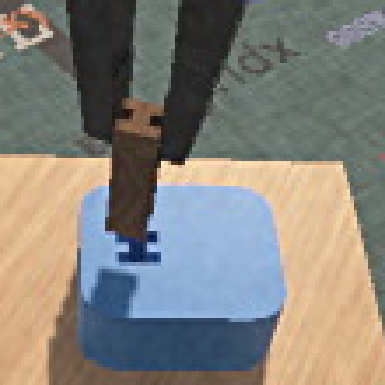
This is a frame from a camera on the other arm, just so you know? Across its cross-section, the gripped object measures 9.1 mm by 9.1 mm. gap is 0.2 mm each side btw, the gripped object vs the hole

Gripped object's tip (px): (129, 220)
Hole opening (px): (138, 247)
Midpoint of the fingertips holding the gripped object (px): (142, 136)
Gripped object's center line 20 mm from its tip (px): (136, 160)
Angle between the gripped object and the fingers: 0.0 deg
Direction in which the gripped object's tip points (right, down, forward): [0.01, 0.58, 0.82]
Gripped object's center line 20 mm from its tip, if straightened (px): (136, 156)
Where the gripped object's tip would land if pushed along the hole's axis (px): (126, 245)
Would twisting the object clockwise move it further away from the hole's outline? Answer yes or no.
Yes
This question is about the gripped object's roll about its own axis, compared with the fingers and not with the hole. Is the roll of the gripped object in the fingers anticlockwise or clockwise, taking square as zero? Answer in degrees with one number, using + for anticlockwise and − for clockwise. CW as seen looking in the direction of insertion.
7.0
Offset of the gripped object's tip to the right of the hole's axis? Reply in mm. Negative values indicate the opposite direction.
-2.6
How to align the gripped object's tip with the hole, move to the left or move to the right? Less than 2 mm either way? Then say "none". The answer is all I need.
Right
